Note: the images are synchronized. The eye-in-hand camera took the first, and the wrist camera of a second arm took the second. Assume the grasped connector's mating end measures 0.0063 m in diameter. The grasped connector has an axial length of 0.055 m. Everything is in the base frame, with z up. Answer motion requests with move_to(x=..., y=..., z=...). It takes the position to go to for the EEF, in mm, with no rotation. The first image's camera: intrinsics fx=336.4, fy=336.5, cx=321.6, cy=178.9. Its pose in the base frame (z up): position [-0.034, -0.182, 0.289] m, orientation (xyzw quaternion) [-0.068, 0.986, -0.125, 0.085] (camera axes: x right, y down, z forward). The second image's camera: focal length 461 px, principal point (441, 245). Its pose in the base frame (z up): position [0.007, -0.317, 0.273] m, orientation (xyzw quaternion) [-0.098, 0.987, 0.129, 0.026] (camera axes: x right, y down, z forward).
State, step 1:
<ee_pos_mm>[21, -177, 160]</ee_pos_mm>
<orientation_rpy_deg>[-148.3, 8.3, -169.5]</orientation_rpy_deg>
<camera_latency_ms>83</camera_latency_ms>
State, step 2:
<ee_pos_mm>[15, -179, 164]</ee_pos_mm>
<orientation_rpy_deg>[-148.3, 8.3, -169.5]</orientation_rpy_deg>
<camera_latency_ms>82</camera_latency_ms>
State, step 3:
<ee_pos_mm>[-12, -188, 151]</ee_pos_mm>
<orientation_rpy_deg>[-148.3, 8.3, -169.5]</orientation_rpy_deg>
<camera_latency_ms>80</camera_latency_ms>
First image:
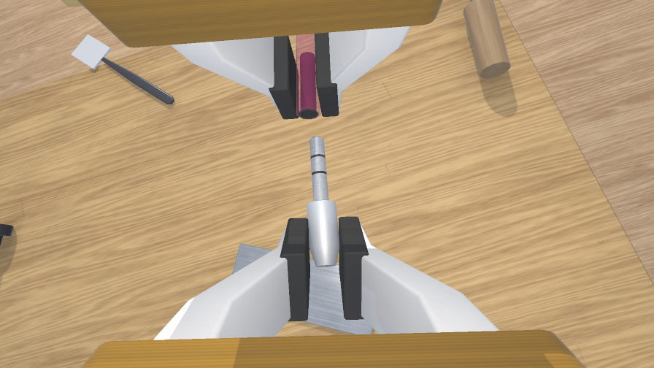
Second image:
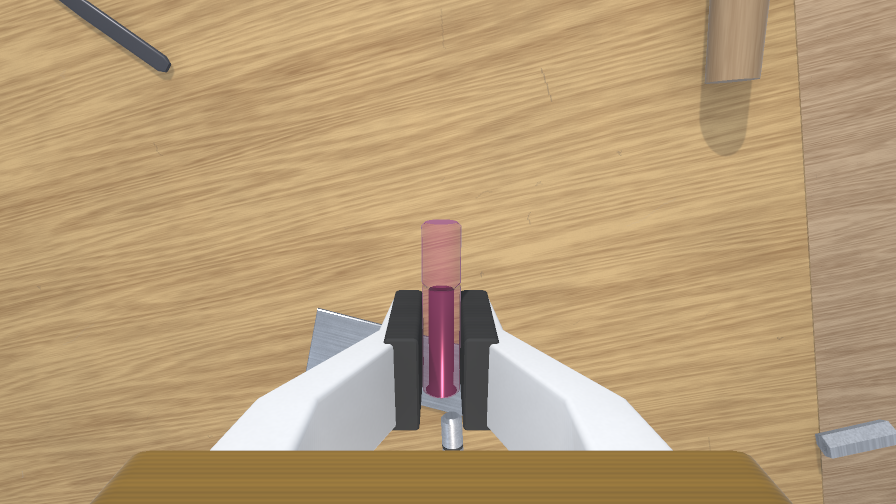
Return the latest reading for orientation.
[-148.3, 8.3, -169.5]
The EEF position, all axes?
[-12, -188, 151]
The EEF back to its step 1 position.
move_to(x=21, y=-177, z=160)
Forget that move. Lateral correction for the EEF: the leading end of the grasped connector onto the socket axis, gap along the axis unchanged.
move_to(x=-9, y=-188, z=154)
